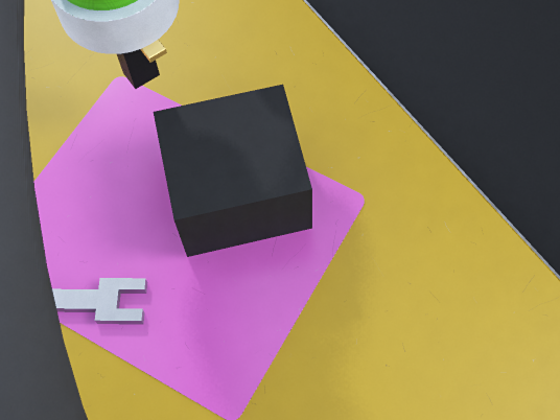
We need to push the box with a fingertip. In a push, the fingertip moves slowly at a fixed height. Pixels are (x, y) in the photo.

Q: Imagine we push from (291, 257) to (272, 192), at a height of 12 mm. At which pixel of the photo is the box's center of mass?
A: (234, 171)

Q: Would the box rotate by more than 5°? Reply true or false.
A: true
